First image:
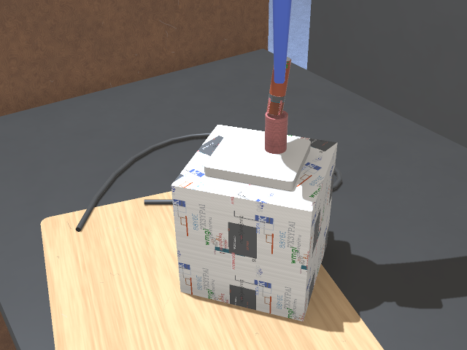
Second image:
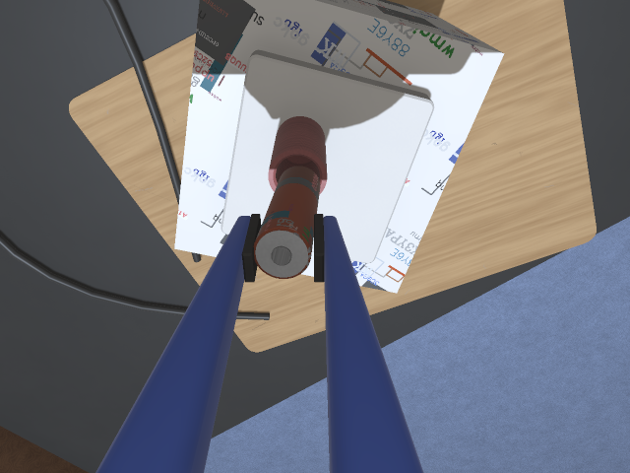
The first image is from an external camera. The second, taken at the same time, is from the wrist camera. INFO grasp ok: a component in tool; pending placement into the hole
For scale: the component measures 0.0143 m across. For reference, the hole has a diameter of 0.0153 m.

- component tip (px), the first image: [274, 112]
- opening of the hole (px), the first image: [276, 114]
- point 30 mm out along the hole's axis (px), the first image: [277, 83]
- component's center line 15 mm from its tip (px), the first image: [276, 96]
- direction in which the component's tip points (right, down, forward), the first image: [-0.11, 0.86, 0.51]
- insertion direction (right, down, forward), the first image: [0.01, 0.84, 0.55]
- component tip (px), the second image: [299, 185]
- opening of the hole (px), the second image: [297, 177]
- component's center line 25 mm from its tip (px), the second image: [292, 214]
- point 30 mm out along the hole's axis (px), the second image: [294, 221]
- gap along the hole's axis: 2.3 mm
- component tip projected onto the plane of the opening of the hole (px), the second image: [299, 182]
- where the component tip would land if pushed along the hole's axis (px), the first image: [274, 114]
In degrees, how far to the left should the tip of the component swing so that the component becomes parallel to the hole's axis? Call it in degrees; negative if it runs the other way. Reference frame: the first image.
-7
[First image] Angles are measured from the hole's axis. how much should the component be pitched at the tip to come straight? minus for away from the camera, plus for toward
-3°
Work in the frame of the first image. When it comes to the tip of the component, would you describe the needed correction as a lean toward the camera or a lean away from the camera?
Away
